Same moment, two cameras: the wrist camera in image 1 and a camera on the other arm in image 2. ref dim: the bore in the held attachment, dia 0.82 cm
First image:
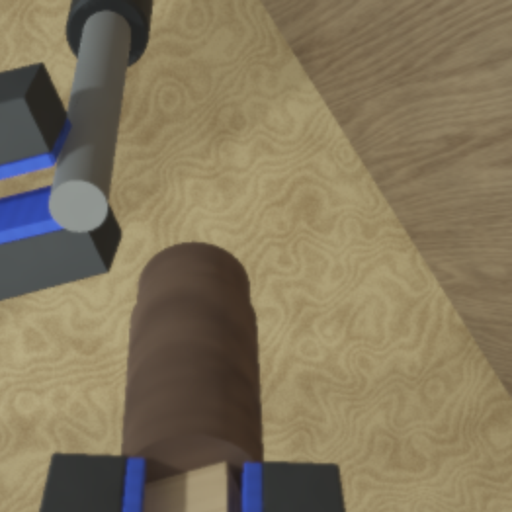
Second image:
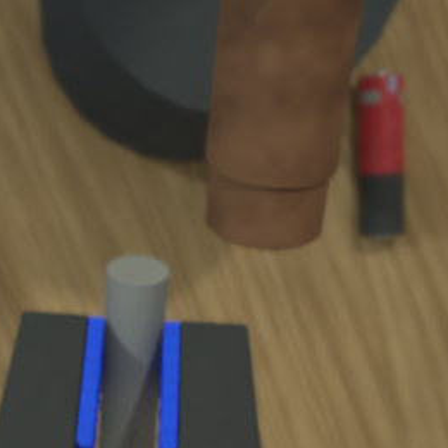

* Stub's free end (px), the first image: (78, 206)
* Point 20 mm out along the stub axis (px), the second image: (147, 115)
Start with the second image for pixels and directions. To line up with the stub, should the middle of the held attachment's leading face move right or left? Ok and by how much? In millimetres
15 mm left
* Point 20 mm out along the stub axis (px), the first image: (63, 293)
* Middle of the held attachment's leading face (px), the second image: (263, 224)
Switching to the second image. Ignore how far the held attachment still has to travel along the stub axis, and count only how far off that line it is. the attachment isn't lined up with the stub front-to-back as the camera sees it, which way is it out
back, away from the camera
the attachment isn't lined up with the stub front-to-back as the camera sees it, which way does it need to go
forward, toward the camera
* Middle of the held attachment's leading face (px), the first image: (193, 288)
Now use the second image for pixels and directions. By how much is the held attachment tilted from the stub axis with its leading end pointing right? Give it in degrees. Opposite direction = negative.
0
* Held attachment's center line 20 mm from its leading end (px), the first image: (192, 380)
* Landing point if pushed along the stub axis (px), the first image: (194, 280)
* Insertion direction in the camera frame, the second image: [-0.04, 0.84, 0.53]
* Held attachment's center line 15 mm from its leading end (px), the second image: (277, 112)
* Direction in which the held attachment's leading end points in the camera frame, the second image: [-0.04, 0.85, 0.52]
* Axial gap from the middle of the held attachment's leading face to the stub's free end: 2 mm
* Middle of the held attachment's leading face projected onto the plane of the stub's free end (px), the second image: (261, 239)
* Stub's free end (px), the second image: (137, 270)
